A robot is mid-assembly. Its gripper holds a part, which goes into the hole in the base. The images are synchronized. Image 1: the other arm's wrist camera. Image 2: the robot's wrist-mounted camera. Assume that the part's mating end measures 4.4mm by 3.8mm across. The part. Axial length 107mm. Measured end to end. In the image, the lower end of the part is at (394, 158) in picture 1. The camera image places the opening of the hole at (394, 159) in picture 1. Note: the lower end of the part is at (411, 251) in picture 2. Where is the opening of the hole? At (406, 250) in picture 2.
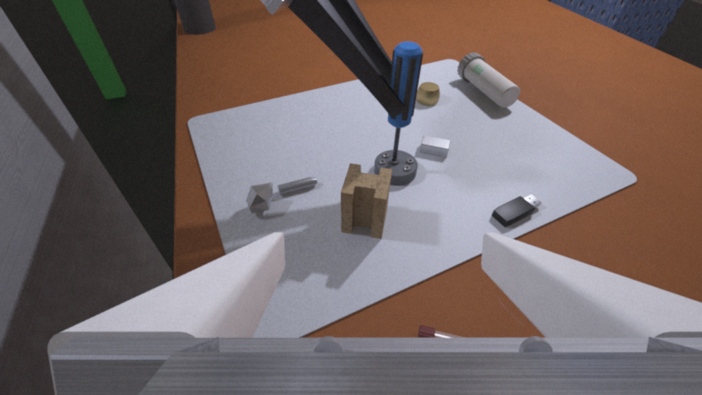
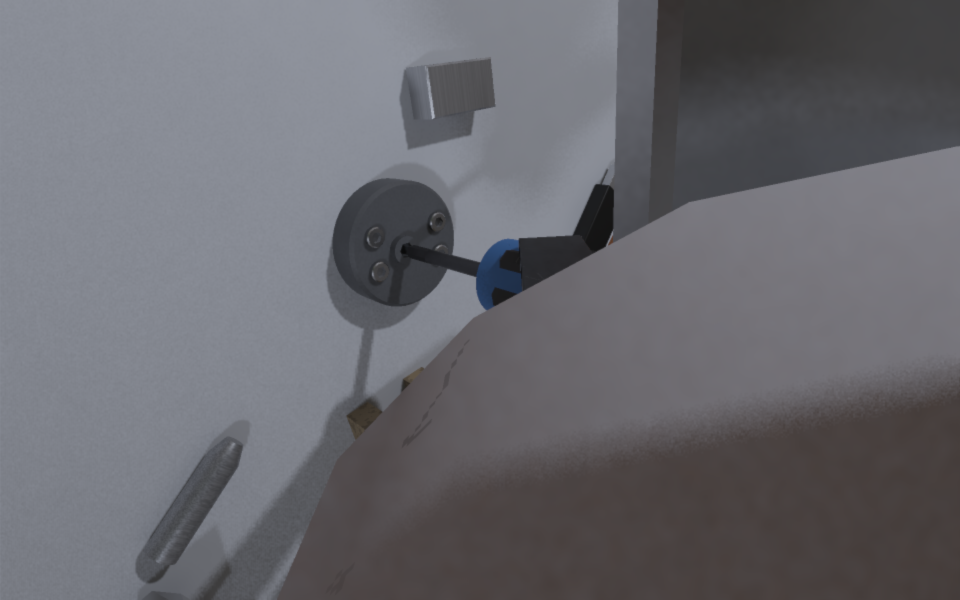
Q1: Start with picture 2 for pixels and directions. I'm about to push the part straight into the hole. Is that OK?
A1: Yes. It's lined up and straight, so push it straight in.
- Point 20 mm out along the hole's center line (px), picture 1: (396, 143)
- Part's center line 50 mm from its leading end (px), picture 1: (400, 112)
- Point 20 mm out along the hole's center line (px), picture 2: (445, 261)
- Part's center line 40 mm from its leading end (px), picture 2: (498, 275)
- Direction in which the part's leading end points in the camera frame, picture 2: [-0.67, -0.22, 0.71]
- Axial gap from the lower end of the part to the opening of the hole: 2.4 mm
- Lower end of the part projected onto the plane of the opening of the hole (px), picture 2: (407, 250)
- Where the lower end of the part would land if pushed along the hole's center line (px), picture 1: (394, 160)
